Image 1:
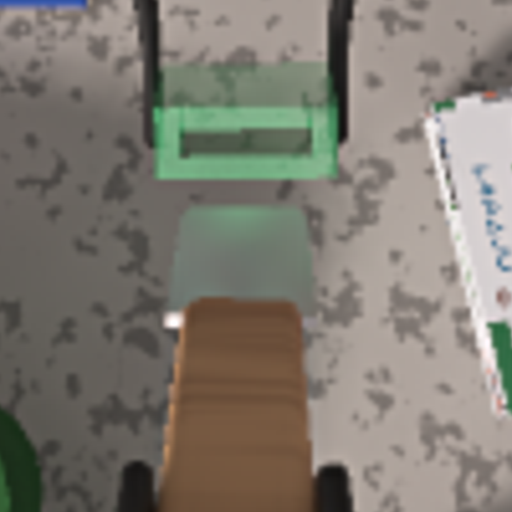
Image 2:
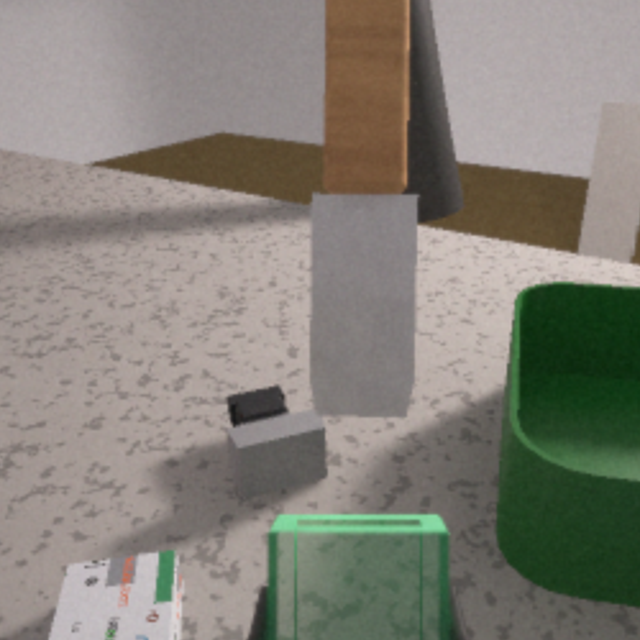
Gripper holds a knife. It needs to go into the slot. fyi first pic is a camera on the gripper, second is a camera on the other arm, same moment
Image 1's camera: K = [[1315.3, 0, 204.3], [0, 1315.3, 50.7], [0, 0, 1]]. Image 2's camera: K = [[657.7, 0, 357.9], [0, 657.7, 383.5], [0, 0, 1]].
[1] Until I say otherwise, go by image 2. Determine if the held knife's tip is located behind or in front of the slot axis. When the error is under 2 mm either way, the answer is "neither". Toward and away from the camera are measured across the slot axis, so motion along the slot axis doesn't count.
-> Behind

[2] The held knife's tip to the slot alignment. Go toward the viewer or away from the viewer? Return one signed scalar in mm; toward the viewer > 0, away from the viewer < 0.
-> 5.6

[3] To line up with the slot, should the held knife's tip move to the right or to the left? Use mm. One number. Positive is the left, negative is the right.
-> 0.7

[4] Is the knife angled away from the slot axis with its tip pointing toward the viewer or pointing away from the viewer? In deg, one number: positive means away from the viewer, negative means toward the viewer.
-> 1

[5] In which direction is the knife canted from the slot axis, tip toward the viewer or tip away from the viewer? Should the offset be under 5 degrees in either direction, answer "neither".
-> neither
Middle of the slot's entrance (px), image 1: (246, 142)
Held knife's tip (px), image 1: (244, 209)
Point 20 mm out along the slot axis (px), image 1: (247, 176)
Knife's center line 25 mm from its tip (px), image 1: (242, 260)
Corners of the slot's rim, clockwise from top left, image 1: (179, 130), (313, 128), (313, 155), (180, 157)
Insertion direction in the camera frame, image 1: [0.02, -0.25, 0.97]
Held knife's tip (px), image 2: (361, 416)
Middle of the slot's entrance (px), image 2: (358, 523)
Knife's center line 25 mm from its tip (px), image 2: (363, 306)
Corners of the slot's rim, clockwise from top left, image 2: (296, 519), (419, 519), (422, 526), (294, 526)
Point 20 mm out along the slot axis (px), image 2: (358, 432)
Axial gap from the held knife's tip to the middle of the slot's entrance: 23.1 mm
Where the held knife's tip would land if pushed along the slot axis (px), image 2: (361, 517)
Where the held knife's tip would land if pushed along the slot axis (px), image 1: (243, 168)
